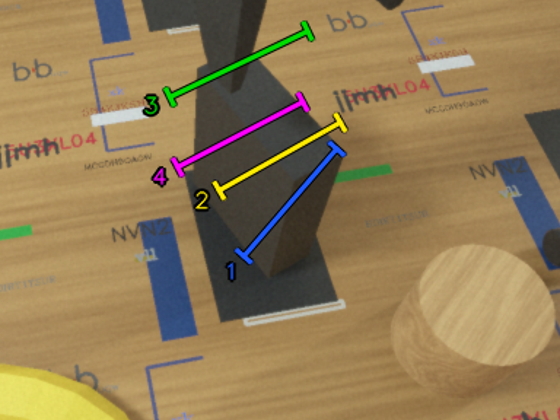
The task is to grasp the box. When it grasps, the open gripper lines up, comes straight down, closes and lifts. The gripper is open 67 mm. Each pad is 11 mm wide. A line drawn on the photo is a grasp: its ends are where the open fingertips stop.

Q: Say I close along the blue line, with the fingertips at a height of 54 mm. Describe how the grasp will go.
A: It's held firmly, and lifts cleanly.
